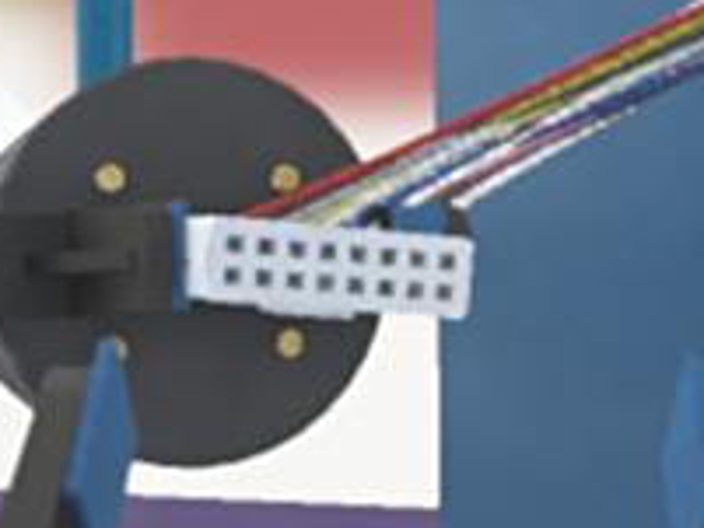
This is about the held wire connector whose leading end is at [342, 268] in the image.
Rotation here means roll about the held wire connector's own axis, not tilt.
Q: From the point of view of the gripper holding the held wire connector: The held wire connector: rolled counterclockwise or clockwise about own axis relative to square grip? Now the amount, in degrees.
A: 5° counterclockwise
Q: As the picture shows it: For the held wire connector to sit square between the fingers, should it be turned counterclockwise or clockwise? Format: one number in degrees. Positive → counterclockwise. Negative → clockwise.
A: 5
